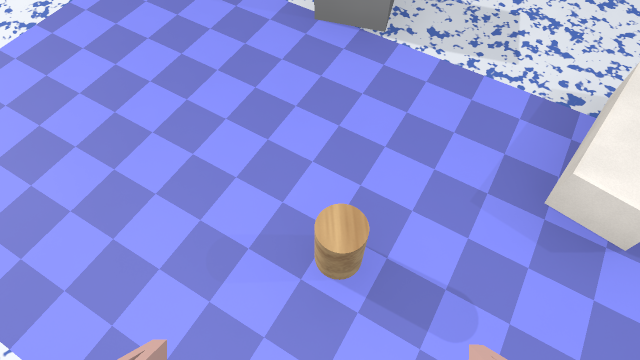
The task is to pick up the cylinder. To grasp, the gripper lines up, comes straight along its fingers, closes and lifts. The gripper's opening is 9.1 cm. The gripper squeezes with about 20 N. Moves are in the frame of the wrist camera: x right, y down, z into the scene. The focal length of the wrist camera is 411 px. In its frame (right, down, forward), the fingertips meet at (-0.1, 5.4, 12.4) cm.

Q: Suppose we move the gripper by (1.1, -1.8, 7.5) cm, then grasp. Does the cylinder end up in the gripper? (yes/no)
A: yes
